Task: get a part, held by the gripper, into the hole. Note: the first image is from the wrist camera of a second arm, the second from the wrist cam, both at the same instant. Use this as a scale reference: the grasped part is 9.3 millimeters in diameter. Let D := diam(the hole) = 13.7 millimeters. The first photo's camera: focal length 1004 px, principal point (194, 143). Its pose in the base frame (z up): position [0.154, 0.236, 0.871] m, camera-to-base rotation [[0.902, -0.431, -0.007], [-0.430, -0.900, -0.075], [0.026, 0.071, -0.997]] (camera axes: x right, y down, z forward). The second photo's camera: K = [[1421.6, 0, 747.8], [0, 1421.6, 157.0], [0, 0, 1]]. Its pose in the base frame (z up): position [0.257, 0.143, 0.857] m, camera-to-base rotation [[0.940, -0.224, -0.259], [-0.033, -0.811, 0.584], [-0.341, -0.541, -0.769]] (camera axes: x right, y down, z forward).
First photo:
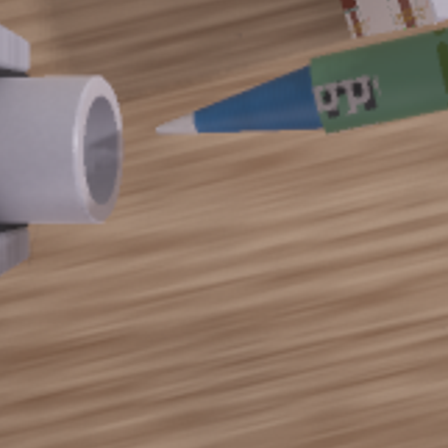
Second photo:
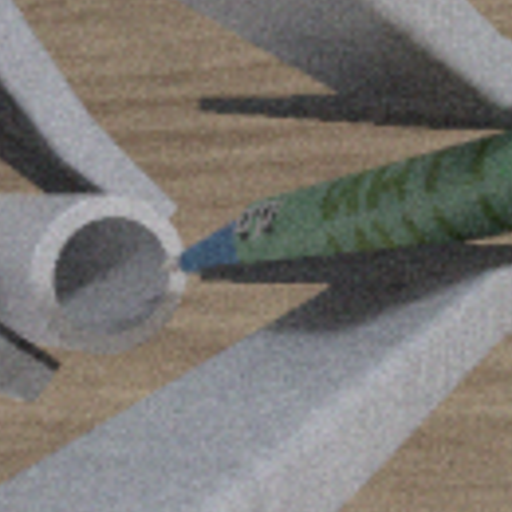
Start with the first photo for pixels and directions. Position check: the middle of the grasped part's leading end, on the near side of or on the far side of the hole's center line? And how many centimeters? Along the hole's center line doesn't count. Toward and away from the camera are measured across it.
0.2 cm to the far side
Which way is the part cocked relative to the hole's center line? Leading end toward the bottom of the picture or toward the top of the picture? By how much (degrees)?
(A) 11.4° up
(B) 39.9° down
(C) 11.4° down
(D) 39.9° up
C
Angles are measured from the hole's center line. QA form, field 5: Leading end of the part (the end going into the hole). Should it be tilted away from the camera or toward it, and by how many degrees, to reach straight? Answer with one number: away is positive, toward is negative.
-1.9°
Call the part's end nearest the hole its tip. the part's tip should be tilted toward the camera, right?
yes
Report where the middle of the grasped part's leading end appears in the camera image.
(157, 130)
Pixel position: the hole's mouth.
(102, 150)
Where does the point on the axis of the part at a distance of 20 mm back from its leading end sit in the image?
(315, 96)
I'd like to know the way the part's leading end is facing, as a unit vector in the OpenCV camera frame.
[-0.95, 0.20, 0.26]
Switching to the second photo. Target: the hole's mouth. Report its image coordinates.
(113, 275)
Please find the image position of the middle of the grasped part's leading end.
(163, 268)
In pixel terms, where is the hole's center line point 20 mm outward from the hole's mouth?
(199, 283)
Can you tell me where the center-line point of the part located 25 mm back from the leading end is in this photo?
(298, 234)
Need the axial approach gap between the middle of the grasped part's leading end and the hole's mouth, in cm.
0.7
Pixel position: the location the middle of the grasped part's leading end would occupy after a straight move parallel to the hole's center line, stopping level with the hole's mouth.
(136, 265)
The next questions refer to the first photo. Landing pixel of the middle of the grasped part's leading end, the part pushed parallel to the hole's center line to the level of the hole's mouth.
(106, 130)
